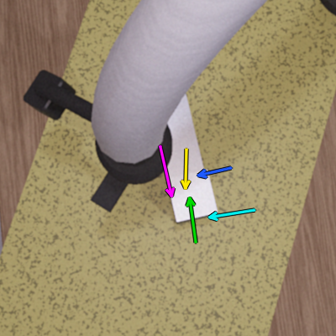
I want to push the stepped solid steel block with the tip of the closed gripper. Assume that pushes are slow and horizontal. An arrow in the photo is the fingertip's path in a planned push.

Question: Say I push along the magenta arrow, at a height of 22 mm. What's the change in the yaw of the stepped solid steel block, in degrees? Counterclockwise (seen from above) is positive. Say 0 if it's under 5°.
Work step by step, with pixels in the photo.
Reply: The push goes from (160, 146) to (171, 195).
In the photo, it goes mostly down.
The center of mass is at (186, 177).
The push's line passes left of the center of mass.
Pushing down, left of the center of mass, turns it counterclockwise.
Answer: 16
